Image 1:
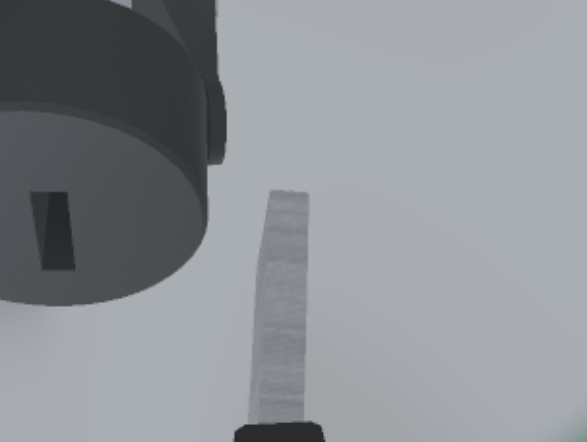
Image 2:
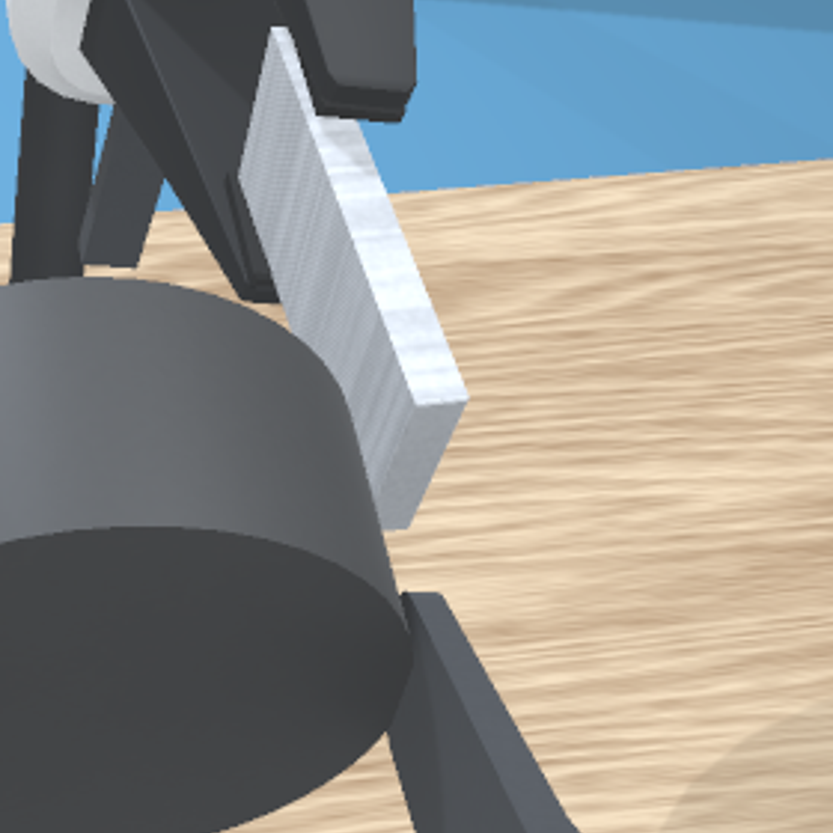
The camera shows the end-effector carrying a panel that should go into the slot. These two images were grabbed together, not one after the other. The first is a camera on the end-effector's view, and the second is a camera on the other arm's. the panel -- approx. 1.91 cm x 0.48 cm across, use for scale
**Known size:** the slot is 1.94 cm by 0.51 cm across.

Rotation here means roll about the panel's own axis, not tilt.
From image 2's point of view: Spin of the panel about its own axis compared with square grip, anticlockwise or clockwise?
anticlockwise
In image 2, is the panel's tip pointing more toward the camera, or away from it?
toward
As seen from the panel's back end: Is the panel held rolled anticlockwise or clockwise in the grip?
clockwise
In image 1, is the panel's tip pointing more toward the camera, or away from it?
away
